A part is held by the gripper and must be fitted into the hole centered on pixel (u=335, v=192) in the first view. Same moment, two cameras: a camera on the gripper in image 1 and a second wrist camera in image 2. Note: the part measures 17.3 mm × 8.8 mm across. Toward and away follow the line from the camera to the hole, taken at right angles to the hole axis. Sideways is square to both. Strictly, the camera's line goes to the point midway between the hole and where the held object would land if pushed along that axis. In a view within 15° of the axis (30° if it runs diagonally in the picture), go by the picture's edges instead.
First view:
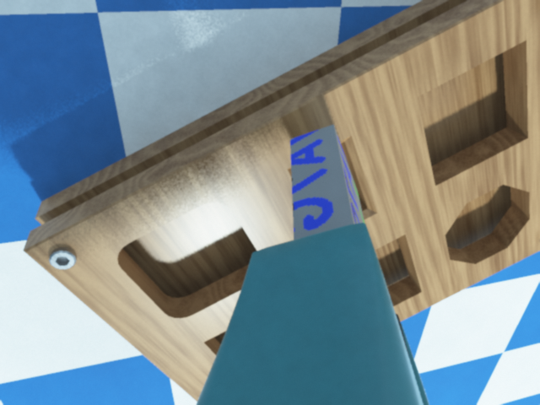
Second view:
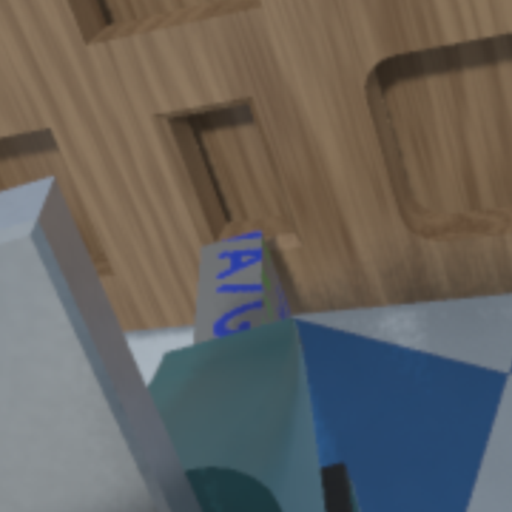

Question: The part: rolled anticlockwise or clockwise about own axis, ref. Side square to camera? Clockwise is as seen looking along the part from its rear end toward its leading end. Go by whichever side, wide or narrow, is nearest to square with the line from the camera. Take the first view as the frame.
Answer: Anticlockwise
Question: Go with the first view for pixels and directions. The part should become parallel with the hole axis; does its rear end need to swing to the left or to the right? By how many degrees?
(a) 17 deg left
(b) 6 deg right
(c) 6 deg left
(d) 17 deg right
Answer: d
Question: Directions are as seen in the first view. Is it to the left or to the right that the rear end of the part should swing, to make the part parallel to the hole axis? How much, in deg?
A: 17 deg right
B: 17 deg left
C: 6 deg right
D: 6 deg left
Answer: A
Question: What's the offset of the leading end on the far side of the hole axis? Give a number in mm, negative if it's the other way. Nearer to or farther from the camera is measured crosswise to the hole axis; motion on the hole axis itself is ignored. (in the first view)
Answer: -13.6
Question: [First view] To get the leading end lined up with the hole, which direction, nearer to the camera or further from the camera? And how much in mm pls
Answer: Further, 13.6 mm
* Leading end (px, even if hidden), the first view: (325, 163)
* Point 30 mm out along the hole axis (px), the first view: (400, 277)
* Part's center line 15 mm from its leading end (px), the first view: (332, 212)
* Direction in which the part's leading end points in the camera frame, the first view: [0.02, -0.65, 0.76]
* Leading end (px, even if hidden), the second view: (250, 286)
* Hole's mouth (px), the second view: (228, 181)
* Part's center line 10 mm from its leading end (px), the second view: (250, 323)
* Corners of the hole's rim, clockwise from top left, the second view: (163, 123), (245, 108), (291, 238), (212, 249)
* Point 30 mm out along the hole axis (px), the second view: (154, 304)
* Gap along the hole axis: 7.0 mm
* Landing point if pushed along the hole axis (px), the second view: (263, 259)
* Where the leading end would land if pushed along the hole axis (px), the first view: (313, 149)
